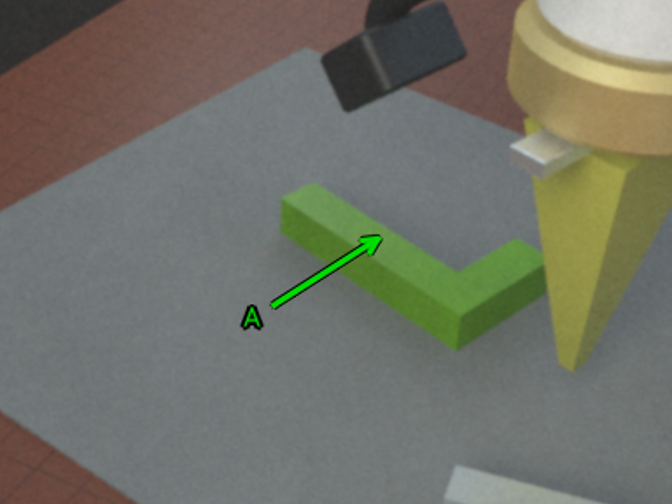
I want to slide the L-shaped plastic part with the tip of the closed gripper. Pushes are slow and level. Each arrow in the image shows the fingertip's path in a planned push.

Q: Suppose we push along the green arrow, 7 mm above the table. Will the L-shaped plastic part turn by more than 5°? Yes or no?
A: Yes
